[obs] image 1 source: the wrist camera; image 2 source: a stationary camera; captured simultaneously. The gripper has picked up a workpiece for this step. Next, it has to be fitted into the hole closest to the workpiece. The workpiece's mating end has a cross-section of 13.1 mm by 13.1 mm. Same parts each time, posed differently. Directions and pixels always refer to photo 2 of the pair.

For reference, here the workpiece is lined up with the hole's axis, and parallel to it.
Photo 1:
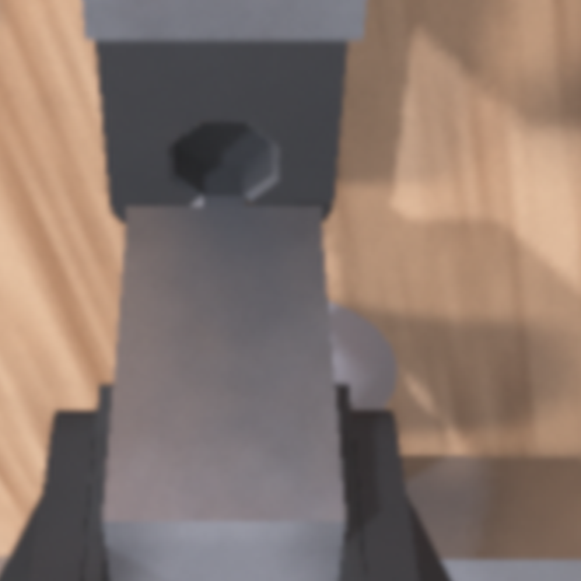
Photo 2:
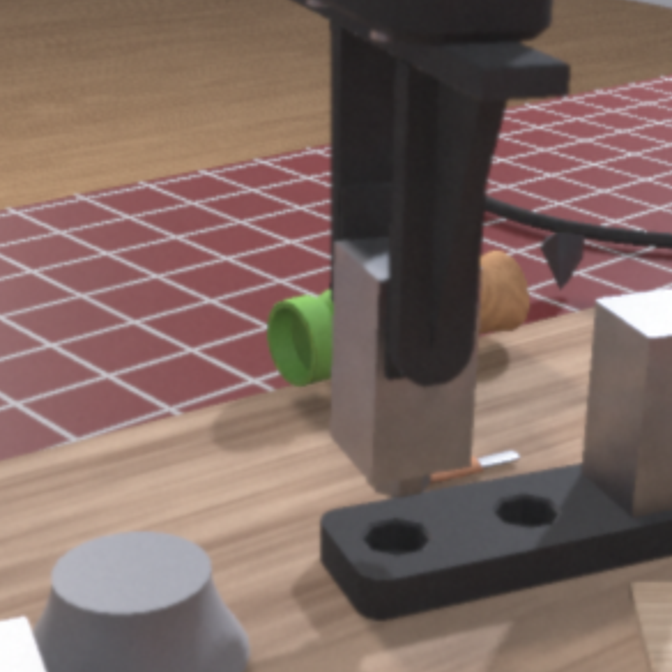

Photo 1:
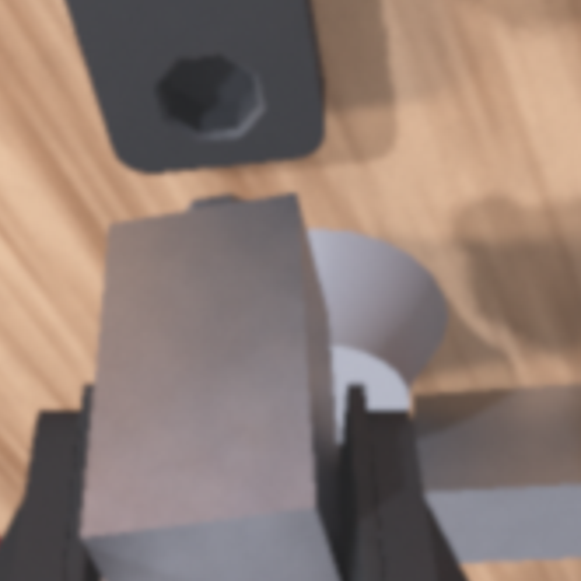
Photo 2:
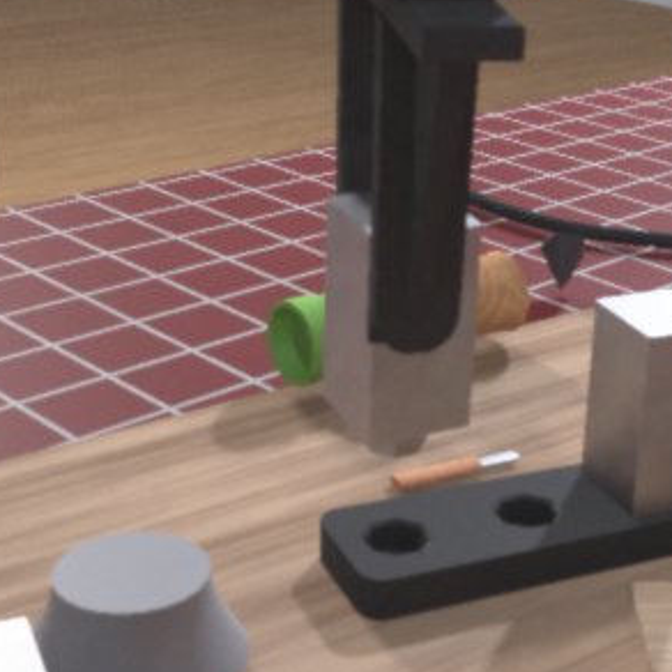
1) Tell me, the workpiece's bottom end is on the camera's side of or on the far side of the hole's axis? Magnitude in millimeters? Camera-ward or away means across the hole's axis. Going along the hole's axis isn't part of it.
4.0 mm to the camera's side
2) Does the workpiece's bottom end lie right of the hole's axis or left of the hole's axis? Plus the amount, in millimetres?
1.4 mm left
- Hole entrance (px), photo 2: (396, 536)

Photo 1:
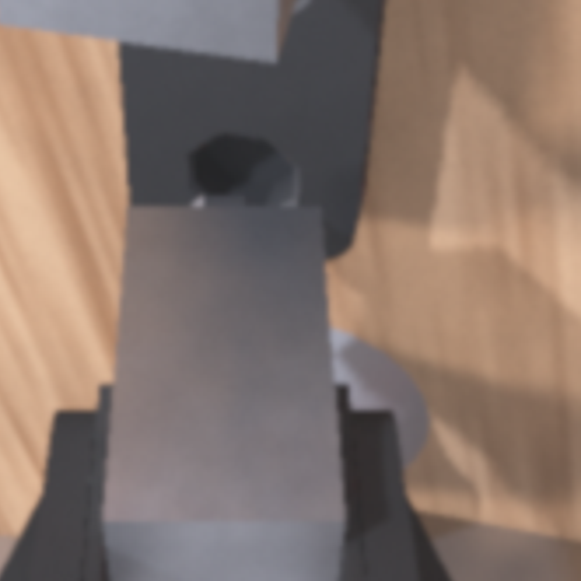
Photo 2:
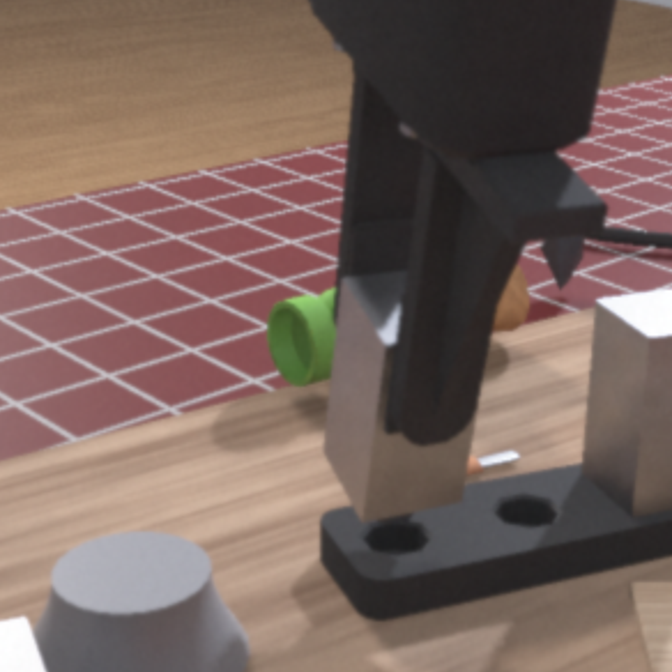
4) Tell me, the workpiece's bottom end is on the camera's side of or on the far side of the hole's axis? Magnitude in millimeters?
0.1 mm to the camera's side
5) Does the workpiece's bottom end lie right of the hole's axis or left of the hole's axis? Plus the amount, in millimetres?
2.2 mm left
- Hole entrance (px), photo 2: (396, 536)

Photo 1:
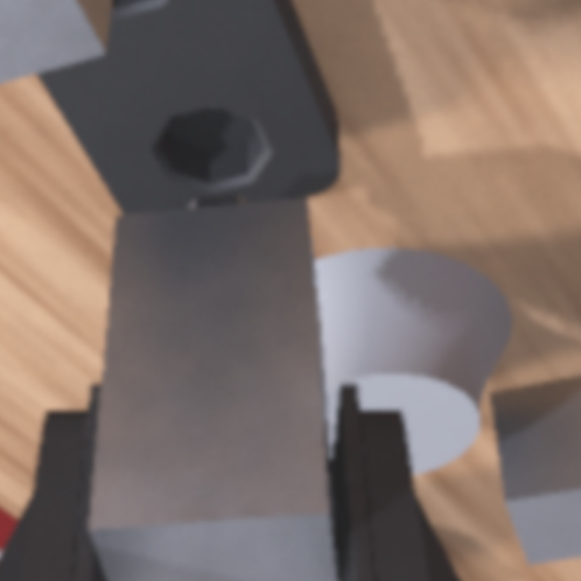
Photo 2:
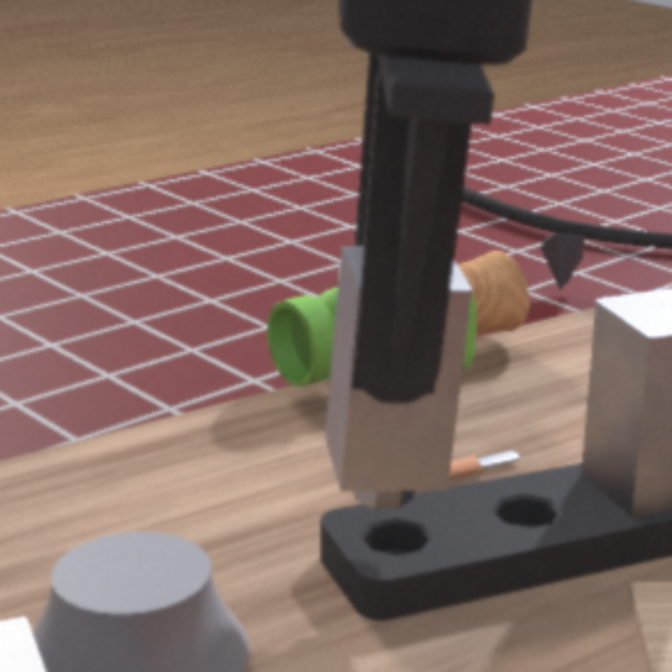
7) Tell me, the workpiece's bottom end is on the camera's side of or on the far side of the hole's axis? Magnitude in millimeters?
1.9 mm to the camera's side
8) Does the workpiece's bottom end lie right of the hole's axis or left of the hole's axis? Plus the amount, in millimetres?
3.5 mm left
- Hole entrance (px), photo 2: (396, 536)
